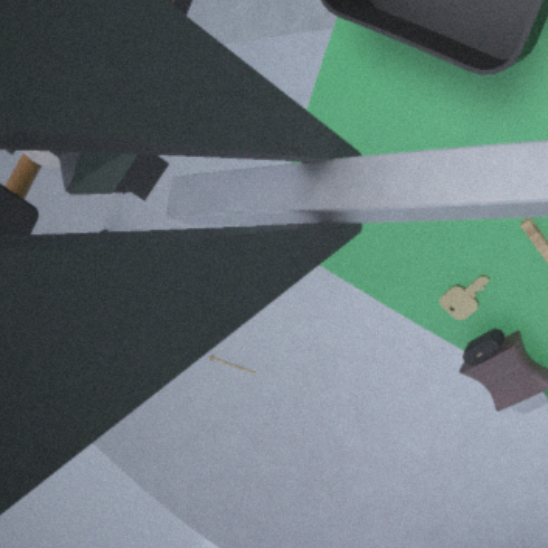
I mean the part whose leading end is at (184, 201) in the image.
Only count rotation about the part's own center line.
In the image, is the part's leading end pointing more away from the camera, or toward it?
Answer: away

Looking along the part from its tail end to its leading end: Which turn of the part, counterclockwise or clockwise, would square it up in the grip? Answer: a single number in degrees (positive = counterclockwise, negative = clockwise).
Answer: 17
